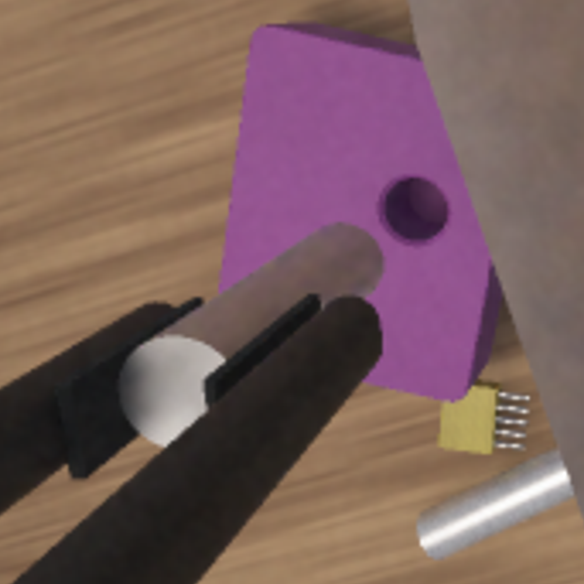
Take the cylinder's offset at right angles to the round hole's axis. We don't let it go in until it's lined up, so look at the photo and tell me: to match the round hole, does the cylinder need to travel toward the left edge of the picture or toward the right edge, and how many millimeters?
Toward the left edge, 3.8 mm
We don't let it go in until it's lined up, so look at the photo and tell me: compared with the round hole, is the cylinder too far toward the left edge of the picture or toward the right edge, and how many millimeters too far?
Toward the right edge, 3.8 mm
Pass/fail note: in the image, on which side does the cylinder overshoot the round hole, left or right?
Right
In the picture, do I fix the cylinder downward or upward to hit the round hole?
Fix it downward in the picture.
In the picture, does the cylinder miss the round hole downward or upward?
It misses upward in the picture.
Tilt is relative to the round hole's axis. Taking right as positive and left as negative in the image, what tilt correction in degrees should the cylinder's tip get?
3°
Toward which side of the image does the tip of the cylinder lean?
Left
